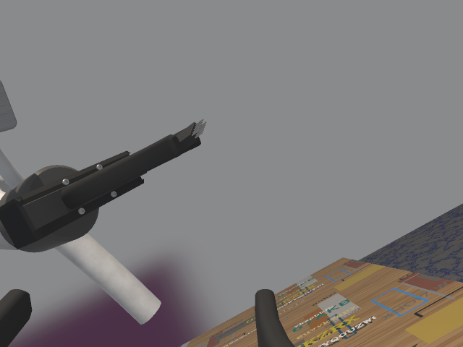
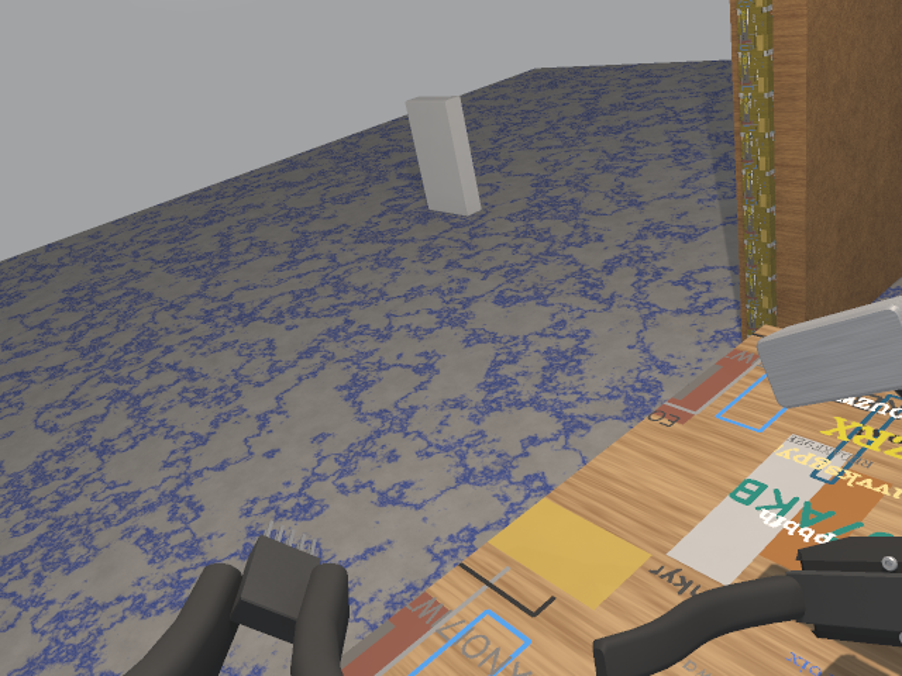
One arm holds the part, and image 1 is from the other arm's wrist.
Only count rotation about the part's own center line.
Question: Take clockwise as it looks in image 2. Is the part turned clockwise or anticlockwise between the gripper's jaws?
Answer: Clockwise
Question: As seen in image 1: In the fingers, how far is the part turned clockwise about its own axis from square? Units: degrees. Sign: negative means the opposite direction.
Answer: -29
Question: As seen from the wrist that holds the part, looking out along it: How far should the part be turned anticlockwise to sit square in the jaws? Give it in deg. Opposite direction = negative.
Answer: 29
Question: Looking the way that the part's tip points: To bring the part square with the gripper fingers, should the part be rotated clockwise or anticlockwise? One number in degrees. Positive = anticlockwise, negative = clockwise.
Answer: 29
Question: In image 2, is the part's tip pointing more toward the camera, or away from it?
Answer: Away
